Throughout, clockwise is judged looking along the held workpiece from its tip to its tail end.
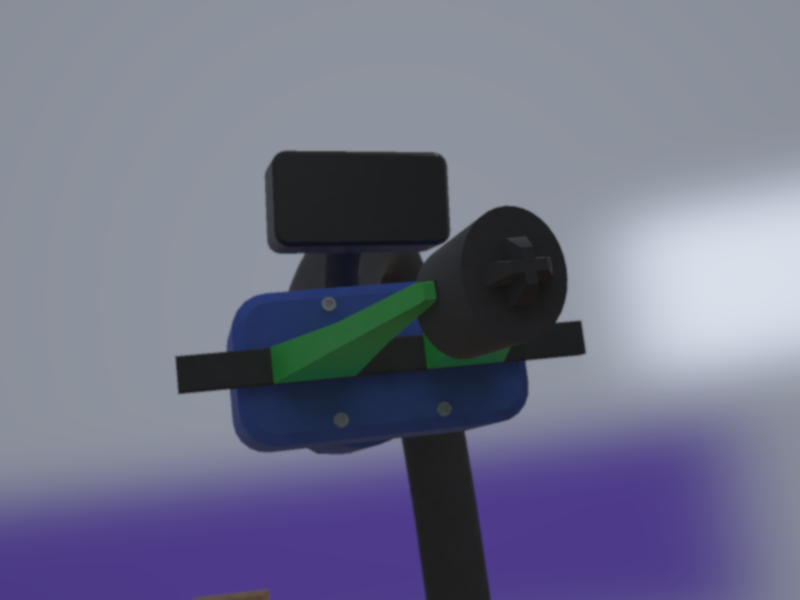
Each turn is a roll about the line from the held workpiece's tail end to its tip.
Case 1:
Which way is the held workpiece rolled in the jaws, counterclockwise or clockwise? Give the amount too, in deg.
Counterclockwise, 2°
